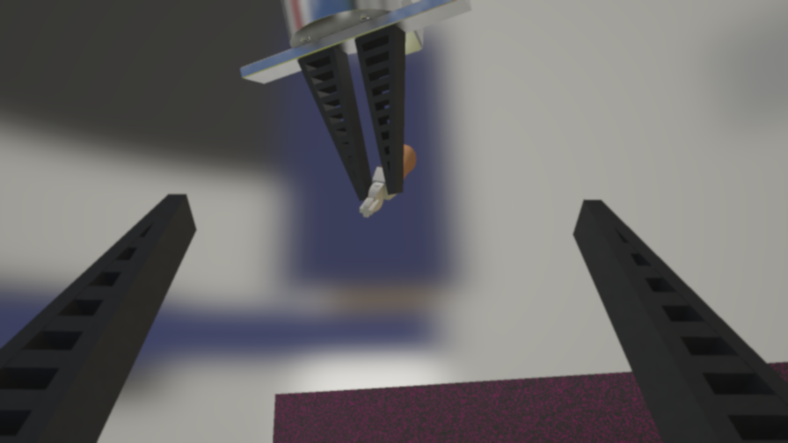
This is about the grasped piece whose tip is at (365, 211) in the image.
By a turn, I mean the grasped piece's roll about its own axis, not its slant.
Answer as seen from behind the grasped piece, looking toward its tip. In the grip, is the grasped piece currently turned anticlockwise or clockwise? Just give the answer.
anticlockwise
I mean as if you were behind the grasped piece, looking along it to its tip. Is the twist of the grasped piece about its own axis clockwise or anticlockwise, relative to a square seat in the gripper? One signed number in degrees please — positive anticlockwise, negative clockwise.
24
